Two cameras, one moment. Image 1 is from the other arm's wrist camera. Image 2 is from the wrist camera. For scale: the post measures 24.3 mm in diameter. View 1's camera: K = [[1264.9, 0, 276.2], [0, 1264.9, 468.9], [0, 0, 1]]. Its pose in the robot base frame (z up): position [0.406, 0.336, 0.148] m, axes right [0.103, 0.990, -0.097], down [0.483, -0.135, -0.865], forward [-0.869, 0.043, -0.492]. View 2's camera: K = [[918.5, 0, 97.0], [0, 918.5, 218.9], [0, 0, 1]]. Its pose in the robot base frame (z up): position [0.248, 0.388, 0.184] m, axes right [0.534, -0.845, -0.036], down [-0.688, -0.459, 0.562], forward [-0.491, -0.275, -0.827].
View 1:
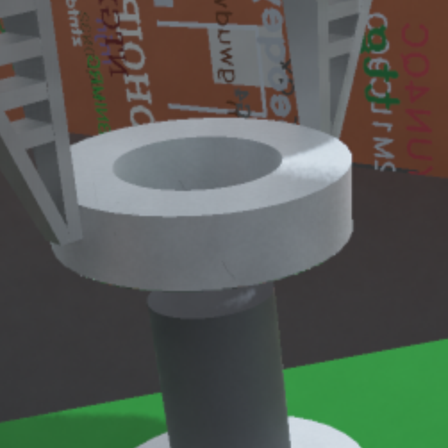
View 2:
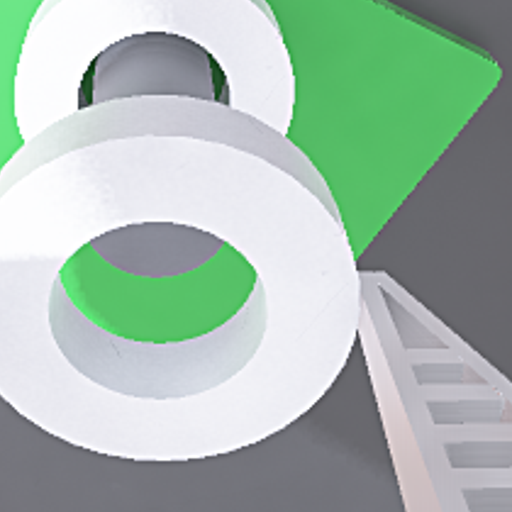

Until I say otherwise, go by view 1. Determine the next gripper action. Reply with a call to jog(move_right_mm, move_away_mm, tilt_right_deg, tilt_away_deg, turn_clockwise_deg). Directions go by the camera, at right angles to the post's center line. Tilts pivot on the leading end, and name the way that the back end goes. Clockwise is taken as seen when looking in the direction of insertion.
jog(0.0, -0.2, -3, 2, 0)
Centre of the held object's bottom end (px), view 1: (202, 232)
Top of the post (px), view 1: (210, 293)
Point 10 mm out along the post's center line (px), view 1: (203, 242)
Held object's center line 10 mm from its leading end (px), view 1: (198, 179)
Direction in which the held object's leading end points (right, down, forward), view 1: [0.04, 0.85, 0.52]
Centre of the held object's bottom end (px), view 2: (157, 263)
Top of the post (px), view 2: (156, 218)
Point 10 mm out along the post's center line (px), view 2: (158, 255)
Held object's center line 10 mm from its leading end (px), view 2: (157, 302)
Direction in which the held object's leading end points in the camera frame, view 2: [0.06, -0.51, 0.86]
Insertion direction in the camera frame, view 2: [0.04, -0.56, 0.83]
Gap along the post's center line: 12.0 mm
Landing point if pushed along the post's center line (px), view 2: (156, 219)
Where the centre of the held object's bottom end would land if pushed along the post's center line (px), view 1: (210, 292)

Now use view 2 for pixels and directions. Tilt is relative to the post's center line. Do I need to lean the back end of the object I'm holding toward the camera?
No.

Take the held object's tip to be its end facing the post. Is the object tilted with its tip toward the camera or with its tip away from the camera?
It's tilted 4° with its tip away from the camera.
